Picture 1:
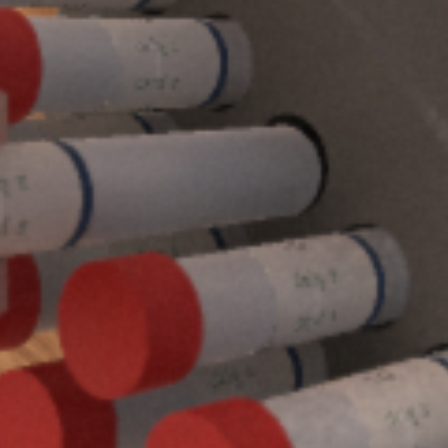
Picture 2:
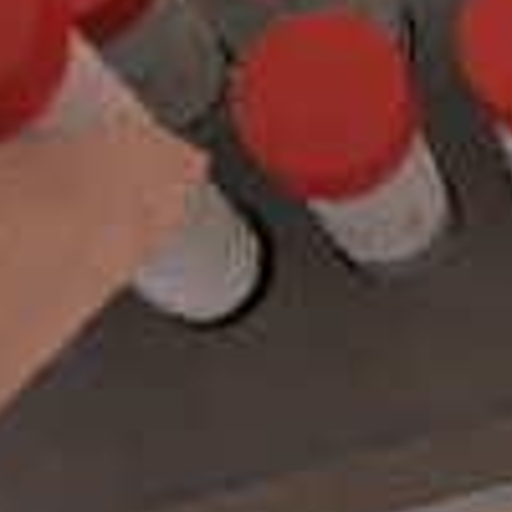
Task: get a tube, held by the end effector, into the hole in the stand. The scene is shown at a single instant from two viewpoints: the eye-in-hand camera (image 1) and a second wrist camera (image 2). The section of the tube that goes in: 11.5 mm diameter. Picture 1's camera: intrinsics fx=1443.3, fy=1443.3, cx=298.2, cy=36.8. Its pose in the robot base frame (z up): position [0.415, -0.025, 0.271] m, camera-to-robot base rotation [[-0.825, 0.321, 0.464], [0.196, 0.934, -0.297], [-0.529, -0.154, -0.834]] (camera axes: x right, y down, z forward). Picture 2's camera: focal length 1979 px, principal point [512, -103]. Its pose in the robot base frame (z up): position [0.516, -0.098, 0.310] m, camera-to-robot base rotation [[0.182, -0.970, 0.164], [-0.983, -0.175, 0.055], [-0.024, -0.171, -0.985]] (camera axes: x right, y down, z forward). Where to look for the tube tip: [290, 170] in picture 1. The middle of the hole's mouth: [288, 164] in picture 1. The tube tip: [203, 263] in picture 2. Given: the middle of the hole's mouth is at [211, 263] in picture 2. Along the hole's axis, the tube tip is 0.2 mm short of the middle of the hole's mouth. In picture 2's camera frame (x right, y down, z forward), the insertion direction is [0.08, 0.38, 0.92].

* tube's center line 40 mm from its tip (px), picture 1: [41, 196]
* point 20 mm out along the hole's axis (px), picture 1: [175, 176]
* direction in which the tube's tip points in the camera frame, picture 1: [0.66, 0.00, 0.75]
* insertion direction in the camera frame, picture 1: [0.66, 0.00, 0.75]
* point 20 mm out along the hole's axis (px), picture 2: [161, 217]
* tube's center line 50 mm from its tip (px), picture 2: [53, 125]
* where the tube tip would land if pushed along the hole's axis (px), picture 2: [203, 263]
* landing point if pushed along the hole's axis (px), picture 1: [291, 170]
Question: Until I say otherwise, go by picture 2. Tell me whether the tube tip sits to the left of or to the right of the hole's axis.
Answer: left
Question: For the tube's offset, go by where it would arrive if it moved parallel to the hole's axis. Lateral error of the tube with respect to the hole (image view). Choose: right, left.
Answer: Left
